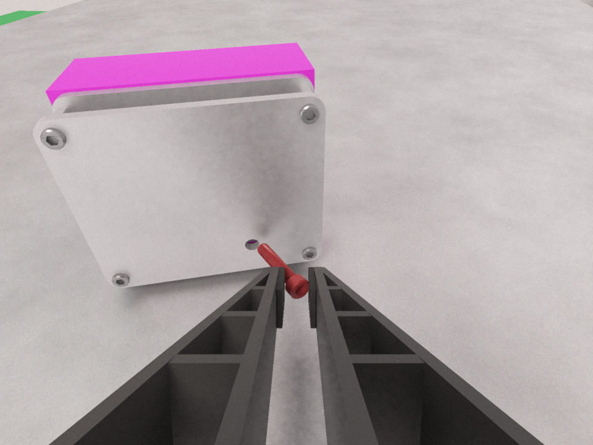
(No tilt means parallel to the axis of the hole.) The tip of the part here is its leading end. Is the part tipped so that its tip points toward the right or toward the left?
Its tip points toward the left.
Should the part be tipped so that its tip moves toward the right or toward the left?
Its tip should move toward the right.
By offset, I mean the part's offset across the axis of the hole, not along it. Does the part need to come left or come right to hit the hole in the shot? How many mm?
Left, 4 mm
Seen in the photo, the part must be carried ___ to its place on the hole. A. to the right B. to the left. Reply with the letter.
B
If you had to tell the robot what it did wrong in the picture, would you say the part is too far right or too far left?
I'd say it's too far right.
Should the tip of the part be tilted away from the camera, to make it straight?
No
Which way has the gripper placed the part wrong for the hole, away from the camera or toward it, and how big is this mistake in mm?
Toward the camera, 1 mm.
